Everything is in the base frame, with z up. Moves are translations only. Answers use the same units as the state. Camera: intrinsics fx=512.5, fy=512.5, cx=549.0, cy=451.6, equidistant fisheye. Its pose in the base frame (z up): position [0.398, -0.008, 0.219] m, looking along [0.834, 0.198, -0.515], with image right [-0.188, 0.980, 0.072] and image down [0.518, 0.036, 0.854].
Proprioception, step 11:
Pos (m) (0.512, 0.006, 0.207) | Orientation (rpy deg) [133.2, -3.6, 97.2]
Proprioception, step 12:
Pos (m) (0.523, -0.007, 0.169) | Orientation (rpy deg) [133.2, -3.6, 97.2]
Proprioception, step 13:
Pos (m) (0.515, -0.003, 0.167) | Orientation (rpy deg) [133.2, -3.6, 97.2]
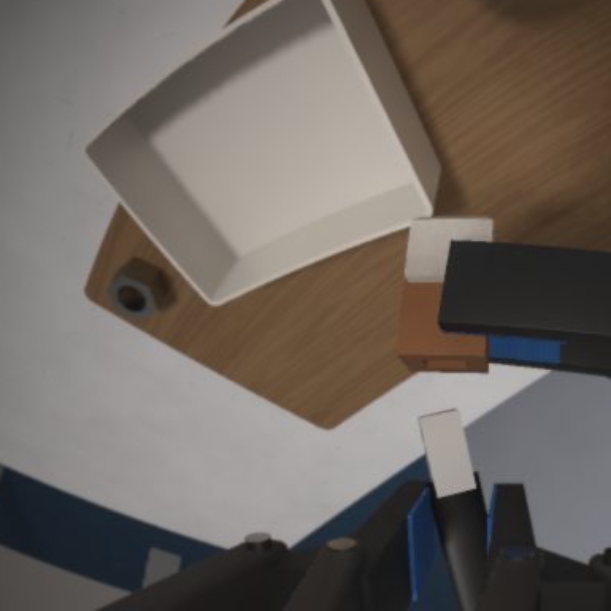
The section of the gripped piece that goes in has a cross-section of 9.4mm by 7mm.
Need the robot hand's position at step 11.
(0.512, 0.006, 0.207)
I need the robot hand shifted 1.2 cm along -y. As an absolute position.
(0.515, -0.015, 0.167)
